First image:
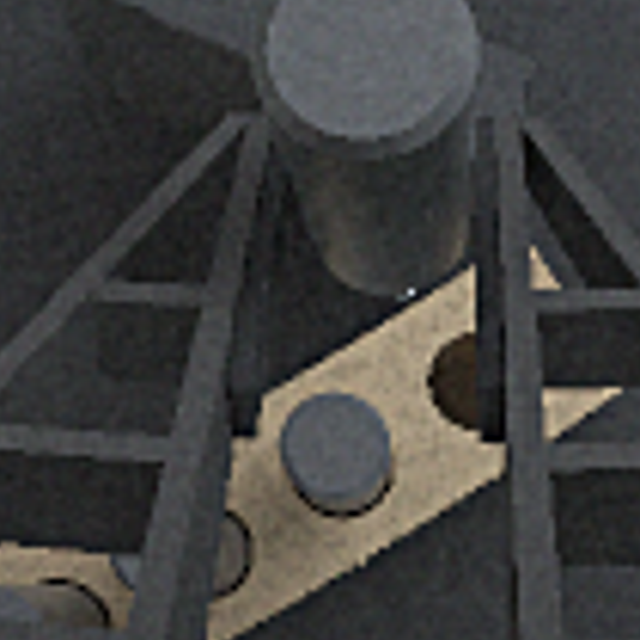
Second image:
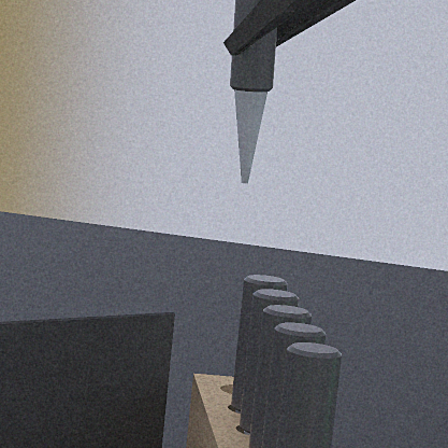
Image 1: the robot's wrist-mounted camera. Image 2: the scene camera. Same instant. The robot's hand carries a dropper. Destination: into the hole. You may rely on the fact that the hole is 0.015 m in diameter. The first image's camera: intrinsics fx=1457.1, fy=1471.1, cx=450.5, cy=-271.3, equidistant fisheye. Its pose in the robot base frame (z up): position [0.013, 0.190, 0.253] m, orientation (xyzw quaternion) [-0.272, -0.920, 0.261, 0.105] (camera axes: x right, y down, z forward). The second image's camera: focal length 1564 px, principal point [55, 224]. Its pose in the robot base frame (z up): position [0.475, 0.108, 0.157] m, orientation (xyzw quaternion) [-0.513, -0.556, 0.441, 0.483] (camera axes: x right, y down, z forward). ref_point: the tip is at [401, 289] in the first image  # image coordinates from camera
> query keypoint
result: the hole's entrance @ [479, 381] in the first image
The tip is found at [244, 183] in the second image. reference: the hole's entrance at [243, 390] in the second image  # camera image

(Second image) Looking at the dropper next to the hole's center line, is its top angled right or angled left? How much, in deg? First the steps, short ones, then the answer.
Tip at [244, 183]
50 mm back along its center line: [255, 19]
If it were straight, that would be at [261, 20]
The difference has a component of 5.6 px left
At about 3.31 px/mm, that's 5.6 / 3.31 = 1.7 mm
Its top leans asin(1.7 / 50) = 2° that way, so its tip points right
=> left, 2°
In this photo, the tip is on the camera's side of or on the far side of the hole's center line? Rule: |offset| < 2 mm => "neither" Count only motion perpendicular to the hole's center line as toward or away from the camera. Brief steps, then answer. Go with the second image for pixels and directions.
Tip at [244, 183], hole at [243, 390]
Gap along the axis ≈ 67.7 mm
Pushed straight in, it lands at [222, 396]
Its miss has a component of 8.1 px towards the camera
Scale that way ≈ 0.75 px/mm
Offset = 8.1 / 0.75 = 10.8 mm
=> camera's side
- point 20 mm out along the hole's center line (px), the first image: [489, 362]
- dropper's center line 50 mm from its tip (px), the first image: [379, 145]
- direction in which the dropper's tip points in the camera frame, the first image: [0.00, 0.55, 0.84]
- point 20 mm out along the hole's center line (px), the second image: [249, 329]
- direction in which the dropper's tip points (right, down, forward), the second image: [-0.05, 0.98, 0.18]
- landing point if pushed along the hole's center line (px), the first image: [392, 374]
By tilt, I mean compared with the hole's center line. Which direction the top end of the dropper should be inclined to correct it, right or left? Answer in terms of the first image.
It should be inclined to the right.
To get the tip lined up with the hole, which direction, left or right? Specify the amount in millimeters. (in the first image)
right, 12.5 mm
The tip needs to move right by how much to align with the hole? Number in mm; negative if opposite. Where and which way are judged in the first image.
12.5
